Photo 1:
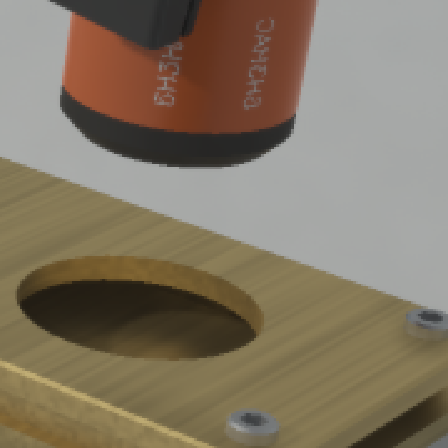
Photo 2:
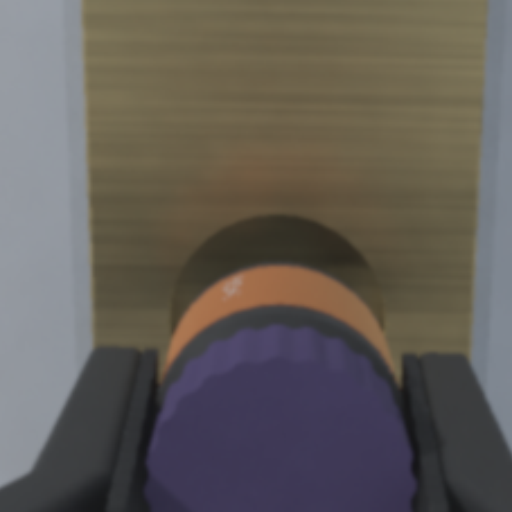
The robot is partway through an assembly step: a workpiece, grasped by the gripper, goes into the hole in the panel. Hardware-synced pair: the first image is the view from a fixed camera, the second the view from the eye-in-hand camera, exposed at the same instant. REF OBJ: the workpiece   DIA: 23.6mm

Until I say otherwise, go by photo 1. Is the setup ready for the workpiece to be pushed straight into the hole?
Yes. It's lined up and straight, so guide it straight in.
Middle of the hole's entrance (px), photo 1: [139, 306]
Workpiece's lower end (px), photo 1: [172, 132]
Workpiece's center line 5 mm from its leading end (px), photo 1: [180, 84]
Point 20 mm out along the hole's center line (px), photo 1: [167, 126]
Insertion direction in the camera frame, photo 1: [-0.05, 0.85, 0.53]
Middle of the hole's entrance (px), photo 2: [277, 323]
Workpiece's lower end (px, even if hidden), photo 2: [279, 367]
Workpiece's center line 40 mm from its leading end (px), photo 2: [280, 484]
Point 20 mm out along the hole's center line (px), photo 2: [276, 363]
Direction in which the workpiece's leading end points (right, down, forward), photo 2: [-0.05, -0.32, 0.94]
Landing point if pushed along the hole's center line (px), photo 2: [279, 328]
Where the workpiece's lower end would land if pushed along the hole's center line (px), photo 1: [145, 307]

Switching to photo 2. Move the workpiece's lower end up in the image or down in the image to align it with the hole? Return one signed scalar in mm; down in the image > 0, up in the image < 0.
-0.6

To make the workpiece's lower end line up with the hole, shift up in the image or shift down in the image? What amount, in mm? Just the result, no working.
Up, 0.6 mm
